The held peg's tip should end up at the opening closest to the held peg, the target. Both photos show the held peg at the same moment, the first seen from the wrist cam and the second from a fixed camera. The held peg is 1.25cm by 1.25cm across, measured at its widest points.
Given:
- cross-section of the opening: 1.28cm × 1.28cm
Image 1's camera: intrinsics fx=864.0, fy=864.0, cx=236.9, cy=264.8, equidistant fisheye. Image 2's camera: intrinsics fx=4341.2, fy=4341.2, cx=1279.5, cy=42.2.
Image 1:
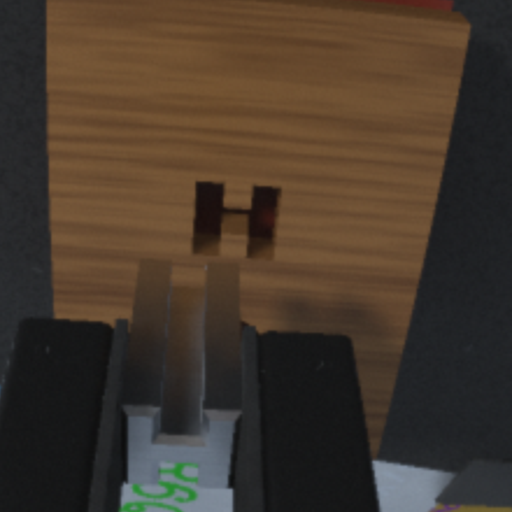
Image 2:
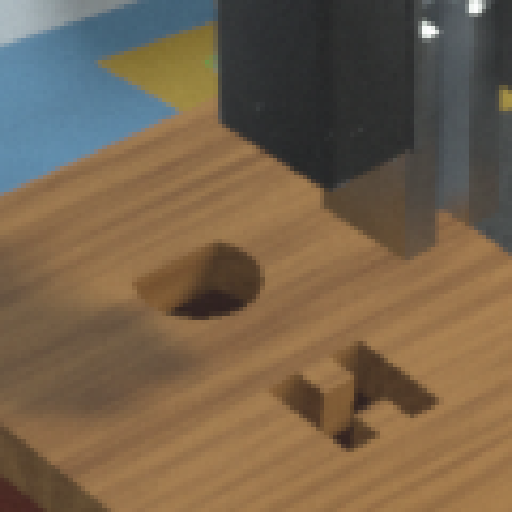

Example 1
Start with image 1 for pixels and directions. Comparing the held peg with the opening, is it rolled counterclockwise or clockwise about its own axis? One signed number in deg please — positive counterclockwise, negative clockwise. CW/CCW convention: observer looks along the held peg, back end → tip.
0

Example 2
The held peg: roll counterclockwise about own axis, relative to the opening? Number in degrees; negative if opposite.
0

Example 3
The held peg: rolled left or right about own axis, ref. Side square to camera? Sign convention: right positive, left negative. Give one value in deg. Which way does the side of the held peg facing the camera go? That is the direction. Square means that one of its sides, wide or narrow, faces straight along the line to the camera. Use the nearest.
0

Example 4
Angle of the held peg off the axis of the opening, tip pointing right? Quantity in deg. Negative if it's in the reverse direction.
-2

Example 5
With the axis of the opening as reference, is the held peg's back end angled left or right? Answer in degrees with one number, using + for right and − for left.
+2

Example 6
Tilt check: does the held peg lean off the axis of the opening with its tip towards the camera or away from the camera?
towards

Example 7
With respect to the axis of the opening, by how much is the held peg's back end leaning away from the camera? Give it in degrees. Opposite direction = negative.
+4

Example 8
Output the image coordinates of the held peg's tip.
[187, 296]

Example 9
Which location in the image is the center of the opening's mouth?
[235, 221]

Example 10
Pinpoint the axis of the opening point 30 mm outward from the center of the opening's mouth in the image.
[231, 341]

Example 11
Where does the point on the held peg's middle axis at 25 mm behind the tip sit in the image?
[180, 437]

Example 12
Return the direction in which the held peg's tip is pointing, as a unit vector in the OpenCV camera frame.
[-0.01, -0.58, 0.81]

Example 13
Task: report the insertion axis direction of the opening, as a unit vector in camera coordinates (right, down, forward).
[0.02, -0.53, 0.85]

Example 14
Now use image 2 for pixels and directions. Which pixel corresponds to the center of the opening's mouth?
[354, 395]

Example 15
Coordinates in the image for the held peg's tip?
[410, 215]

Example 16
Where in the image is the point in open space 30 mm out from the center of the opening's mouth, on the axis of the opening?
[372, 165]

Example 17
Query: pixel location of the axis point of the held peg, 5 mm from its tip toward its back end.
[410, 175]

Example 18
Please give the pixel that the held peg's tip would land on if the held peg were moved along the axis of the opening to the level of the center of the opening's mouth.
[397, 371]

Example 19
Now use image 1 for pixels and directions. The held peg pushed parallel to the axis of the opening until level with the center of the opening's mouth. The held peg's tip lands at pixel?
[196, 219]
